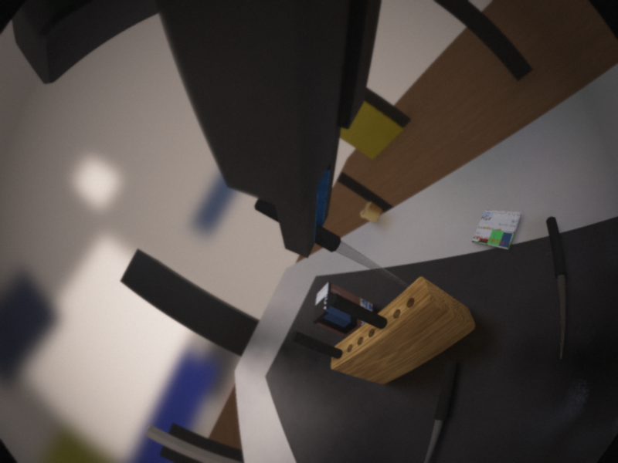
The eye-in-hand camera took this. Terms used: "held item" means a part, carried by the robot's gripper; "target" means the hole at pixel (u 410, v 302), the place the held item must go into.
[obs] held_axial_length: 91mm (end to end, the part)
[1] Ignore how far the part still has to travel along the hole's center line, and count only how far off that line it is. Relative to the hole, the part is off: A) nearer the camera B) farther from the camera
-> A

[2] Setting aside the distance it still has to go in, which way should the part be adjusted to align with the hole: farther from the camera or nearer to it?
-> Farther

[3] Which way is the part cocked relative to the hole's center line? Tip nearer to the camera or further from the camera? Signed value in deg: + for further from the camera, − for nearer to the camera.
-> -1

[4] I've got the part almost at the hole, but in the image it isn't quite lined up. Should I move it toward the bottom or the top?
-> bottom

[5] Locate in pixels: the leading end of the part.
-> (408, 286)

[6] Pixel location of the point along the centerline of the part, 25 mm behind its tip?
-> (374, 266)

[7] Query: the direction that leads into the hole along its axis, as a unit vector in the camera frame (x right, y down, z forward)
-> [0.85, 0.50, 0.15]

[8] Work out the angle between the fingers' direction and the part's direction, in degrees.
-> 71

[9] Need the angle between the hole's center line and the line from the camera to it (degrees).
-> 50

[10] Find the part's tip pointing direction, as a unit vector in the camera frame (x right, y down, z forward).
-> [0.86, 0.48, 0.13]

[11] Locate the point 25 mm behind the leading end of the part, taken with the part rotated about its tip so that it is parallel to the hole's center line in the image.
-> (374, 266)

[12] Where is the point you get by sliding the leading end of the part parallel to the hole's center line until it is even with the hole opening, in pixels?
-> (426, 297)

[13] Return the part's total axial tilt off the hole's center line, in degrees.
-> 2
